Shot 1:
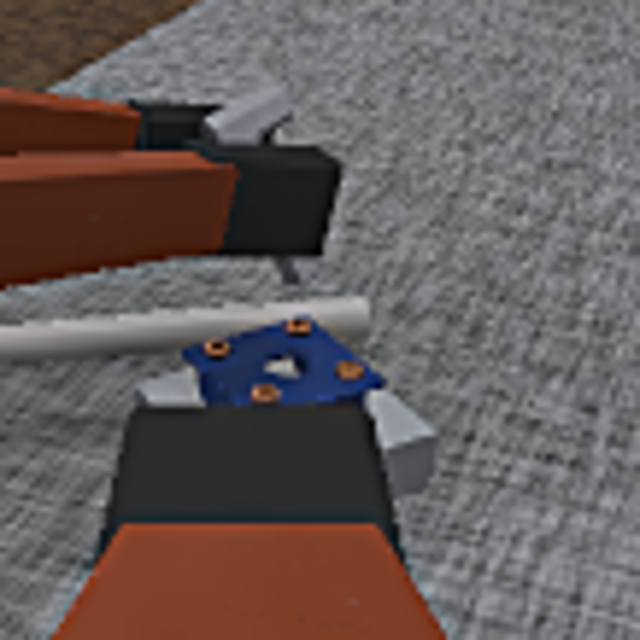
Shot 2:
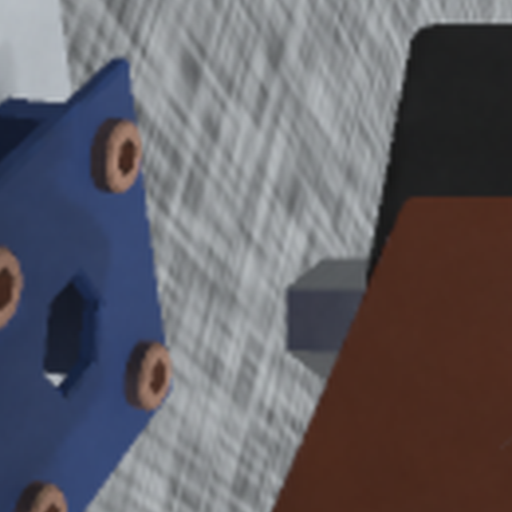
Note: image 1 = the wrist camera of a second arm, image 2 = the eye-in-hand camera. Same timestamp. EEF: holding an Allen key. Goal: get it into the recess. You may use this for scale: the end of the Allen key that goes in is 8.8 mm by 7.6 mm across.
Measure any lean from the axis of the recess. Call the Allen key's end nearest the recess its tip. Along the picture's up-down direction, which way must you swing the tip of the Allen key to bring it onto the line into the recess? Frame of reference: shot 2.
Upward
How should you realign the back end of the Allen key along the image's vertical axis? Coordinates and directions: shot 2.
Tilt it down
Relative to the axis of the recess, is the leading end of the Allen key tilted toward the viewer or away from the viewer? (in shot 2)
Away
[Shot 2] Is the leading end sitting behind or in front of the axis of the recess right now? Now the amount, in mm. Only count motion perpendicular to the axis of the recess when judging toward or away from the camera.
Behind, 3 mm
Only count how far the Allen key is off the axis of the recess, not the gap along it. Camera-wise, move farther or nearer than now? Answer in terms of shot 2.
Nearer
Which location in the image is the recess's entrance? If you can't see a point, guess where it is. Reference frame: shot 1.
[287, 363]
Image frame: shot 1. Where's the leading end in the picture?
[303, 276]
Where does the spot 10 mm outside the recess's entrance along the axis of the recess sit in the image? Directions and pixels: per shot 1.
[288, 321]
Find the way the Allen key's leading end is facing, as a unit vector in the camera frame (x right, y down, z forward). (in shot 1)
[0.41, 0.76, 0.51]
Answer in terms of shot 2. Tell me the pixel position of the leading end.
[317, 318]
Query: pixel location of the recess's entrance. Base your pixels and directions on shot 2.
[74, 335]
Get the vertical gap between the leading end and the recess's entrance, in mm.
18 mm
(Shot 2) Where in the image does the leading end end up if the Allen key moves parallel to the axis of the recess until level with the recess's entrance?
[97, 285]
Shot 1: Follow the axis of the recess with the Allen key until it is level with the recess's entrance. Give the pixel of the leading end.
[302, 354]
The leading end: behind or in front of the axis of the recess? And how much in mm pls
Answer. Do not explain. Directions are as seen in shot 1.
Behind, 4 mm
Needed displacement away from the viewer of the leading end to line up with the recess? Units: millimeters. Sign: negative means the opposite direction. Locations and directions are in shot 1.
-4
